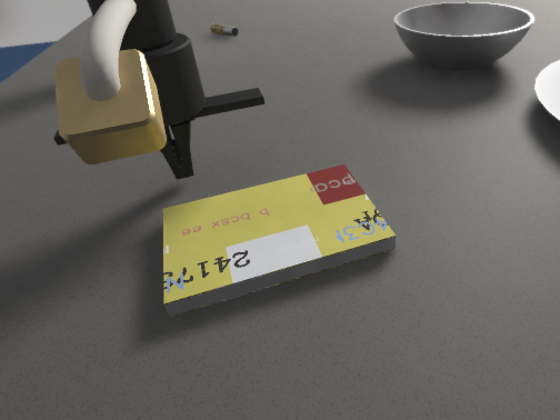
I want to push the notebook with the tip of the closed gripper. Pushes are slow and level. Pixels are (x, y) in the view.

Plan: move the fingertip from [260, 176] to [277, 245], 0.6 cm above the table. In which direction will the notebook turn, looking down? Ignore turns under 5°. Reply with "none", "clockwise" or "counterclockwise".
none
